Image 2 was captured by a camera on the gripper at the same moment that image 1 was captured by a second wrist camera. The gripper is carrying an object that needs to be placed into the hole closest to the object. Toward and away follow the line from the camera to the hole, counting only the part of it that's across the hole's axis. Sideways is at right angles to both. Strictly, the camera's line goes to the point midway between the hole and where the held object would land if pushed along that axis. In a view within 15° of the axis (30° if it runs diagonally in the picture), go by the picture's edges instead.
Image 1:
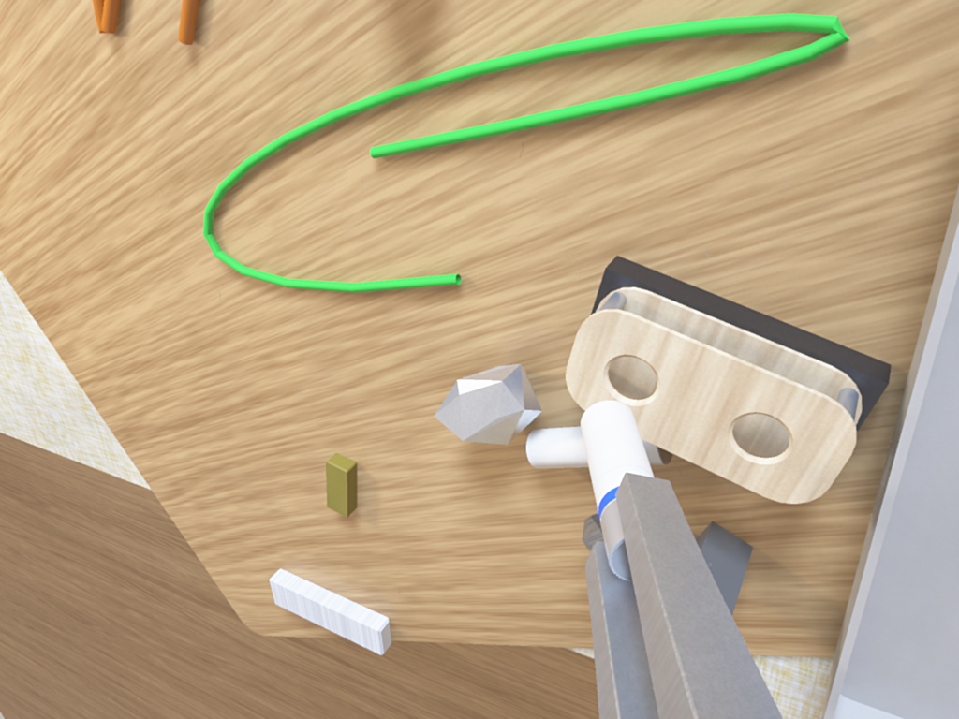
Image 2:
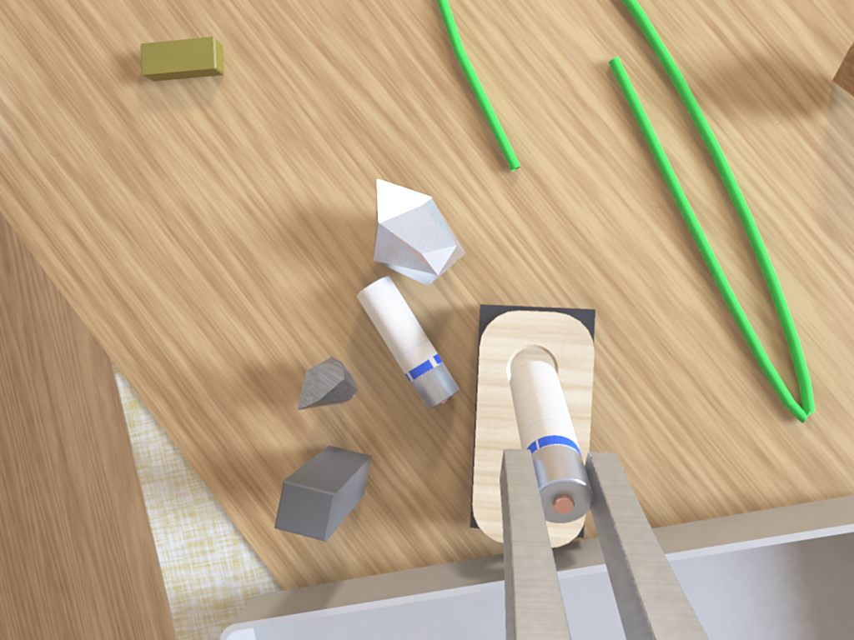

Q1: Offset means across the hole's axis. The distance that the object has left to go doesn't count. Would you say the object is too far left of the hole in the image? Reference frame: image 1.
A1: No
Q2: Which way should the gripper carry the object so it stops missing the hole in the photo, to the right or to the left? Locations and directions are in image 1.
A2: It should carry it to the left.
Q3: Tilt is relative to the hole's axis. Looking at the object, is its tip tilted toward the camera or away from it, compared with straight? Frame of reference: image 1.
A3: away
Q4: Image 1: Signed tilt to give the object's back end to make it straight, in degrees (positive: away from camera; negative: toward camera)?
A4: +14°
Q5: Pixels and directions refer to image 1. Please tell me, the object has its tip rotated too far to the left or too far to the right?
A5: Too far to the left.
